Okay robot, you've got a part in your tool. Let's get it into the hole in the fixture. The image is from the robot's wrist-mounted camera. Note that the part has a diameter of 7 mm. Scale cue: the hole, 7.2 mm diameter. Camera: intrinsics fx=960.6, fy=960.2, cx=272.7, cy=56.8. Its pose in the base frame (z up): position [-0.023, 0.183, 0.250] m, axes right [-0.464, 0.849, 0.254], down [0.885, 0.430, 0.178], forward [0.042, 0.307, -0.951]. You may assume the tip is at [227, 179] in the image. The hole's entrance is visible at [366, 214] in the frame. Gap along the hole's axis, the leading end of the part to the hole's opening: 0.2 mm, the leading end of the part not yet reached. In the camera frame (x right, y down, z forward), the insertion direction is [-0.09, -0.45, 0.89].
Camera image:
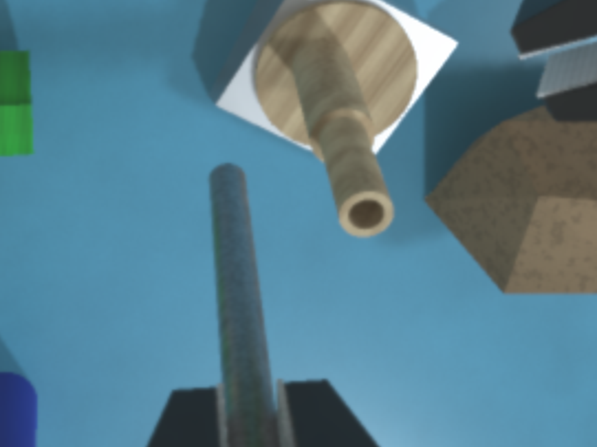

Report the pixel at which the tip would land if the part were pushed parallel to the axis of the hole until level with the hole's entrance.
[227, 178]
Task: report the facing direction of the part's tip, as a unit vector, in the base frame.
[-0.29, 0.01, -0.96]
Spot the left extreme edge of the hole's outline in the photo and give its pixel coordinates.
[348, 218]
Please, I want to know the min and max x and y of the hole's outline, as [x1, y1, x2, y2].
[348, 199, 384, 229]
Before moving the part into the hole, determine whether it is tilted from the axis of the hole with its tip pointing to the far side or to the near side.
Far side
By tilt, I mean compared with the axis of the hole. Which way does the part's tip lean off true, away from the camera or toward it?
Away
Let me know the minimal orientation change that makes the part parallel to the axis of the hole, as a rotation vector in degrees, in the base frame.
[-1, 1, 0]
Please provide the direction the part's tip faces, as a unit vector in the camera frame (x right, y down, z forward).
[-0.10, -0.42, 0.90]
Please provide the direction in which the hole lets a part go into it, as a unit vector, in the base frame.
[-0.31, 0.00, -0.95]
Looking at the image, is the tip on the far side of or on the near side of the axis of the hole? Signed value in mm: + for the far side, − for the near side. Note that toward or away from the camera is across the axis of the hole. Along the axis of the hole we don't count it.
-14.7
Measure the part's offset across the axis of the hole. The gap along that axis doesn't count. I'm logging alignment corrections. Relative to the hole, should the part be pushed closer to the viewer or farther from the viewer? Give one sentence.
It should be pushed farther from the viewer.
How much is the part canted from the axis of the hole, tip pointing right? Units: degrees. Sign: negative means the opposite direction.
0
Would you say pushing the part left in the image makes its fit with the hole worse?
Yes
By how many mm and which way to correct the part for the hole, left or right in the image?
24.7 mm right
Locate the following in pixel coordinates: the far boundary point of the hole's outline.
[368, 229]
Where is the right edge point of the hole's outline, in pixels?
[384, 210]
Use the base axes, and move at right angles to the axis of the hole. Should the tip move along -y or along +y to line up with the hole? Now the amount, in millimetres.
+y, 28.2 mm
